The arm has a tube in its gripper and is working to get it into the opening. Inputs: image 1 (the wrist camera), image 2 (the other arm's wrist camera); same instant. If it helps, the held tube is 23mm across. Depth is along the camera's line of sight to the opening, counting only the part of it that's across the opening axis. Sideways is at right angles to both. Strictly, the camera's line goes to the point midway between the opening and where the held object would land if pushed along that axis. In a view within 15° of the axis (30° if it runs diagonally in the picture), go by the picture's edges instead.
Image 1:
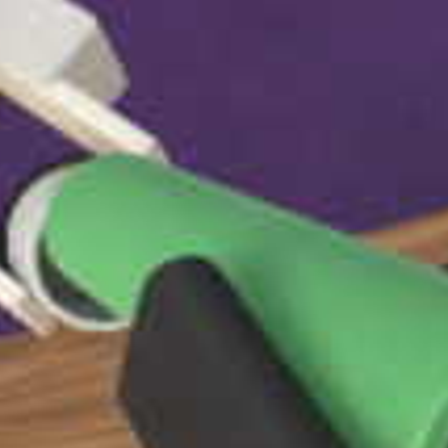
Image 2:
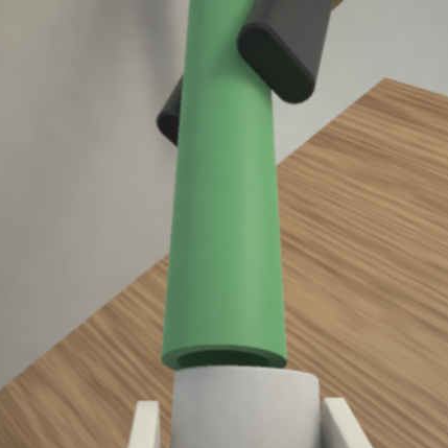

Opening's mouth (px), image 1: [107, 253]
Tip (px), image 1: [113, 222]
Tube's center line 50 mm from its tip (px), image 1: [247, 297]
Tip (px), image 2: [223, 363]
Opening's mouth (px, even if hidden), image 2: [245, 375]
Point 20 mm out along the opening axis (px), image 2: [246, 275]
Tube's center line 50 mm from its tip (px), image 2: [225, 154]
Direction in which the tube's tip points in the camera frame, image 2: [-0.04, 0.88, -0.47]
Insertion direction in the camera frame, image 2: [-0.05, 0.94, -0.35]
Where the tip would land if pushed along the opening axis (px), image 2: [223, 372]
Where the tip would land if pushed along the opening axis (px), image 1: [111, 221]

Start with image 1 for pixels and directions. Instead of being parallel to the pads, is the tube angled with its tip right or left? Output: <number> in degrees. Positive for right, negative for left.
0

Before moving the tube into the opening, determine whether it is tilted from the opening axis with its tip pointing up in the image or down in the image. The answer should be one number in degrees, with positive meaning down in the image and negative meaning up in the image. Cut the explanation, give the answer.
-1

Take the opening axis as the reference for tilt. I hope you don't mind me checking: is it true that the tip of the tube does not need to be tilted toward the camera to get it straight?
Yes

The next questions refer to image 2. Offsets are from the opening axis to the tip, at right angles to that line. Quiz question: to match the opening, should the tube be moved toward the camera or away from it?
Away from it

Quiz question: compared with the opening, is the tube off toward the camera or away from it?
Toward it
